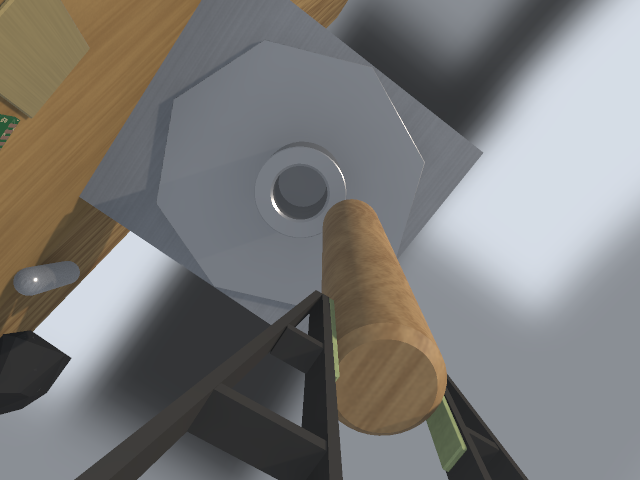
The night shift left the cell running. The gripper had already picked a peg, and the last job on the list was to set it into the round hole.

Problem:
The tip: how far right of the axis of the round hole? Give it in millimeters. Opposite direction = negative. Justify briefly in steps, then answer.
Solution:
Tip at (350, 225), round hole at (300, 193)
Gap along the axis ≈ 10.4 mm
Pushed straight in, it lands at (349, 219)
Its miss has a component of 49.2 px right
Scale that way ≈ 2.48 px/mm
Offset = 49.2 / 2.48 = 19.8 mm
Answer: 19.8

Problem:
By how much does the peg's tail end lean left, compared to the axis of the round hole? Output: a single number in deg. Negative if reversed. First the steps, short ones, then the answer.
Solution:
Tip at (350, 225)
50 mm back along its center line: (359, 267)
If it were straight, that would be at (361, 265)
The difference has a component of 1.5 px left
At about 3.47 px/mm, that's 1.5 / 3.47 = 0.4 mm
Its tail end leans asin(0.4 / 50) = 0° that way
Answer: 0

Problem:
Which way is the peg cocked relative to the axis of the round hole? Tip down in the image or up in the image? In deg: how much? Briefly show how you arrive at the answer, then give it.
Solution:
Tip at (350, 225)
50 mm back along its center line: (359, 267)
If it were straight, that would be at (361, 265)
The difference has a component of 2.1 px down in the image
At about 3.31 px/mm, that's 2.1 / 3.31 = 0.6 mm
Its tail end leans asin(0.6 / 50) = 1° that way, so its tip points up in the image
Answer: up, 1°

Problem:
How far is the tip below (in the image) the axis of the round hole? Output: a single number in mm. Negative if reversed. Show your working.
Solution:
Tip at (350, 225), round hole at (300, 193)
Gap along the axis ≈ 10.4 mm
Pushed straight in, it lands at (349, 219)
Its miss has a component of 26.4 px down in the image
Scale that way ≈ 2.44 px/mm
Offset = 26.4 / 2.44 = 10.8 mm
Answer: 10.8

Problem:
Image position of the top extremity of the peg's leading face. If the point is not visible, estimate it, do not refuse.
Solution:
(351, 203)

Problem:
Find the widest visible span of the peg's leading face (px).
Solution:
46 px

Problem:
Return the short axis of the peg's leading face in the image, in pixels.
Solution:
44 px

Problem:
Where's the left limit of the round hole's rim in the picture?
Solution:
(272, 193)

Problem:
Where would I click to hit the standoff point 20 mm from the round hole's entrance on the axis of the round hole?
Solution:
(297, 202)

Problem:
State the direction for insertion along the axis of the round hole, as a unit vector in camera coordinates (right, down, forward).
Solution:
[0.00, -0.24, 0.97]
